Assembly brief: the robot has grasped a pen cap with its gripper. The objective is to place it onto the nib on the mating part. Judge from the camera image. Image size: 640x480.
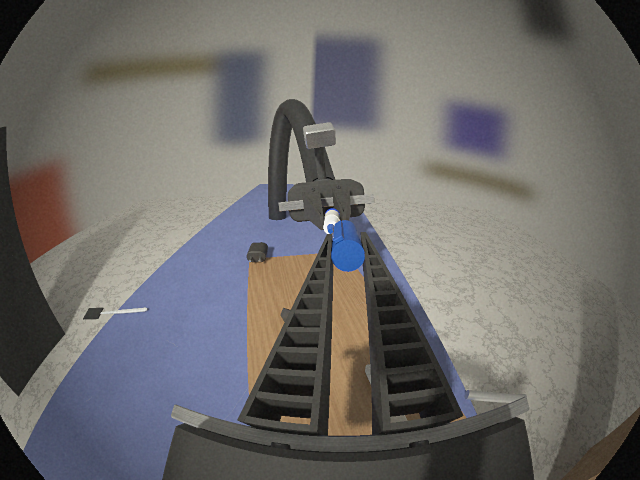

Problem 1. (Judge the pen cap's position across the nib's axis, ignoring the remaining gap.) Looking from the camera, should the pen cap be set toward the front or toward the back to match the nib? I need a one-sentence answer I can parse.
It should be set toward the back.

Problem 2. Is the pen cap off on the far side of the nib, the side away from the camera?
No

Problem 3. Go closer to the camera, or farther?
Farther.

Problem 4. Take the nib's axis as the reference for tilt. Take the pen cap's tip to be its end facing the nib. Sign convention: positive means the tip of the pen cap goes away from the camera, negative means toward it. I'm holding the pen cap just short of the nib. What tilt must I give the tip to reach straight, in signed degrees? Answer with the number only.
-4

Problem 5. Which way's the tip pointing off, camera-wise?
Away from the camera.

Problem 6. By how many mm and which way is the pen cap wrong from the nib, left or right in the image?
11 mm right

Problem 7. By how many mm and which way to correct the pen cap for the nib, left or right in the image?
11 mm left

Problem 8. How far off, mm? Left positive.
-11 mm
